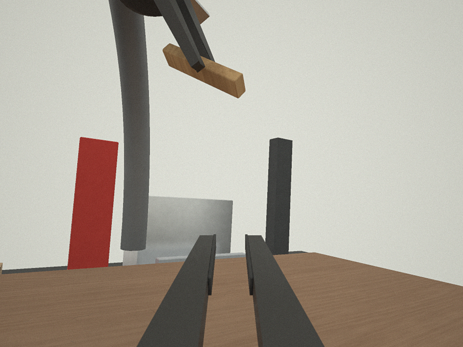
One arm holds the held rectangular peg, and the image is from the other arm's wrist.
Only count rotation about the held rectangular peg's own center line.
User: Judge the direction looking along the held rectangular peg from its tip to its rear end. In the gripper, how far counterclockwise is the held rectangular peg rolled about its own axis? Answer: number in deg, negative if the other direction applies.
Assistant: -29
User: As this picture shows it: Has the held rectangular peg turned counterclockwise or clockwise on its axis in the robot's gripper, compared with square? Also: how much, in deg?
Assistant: 29° clockwise
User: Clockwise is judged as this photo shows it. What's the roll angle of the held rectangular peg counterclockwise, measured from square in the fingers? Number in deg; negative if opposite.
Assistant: -29
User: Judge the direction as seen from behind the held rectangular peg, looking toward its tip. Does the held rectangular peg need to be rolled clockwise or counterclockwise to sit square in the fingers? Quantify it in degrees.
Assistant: 29° clockwise
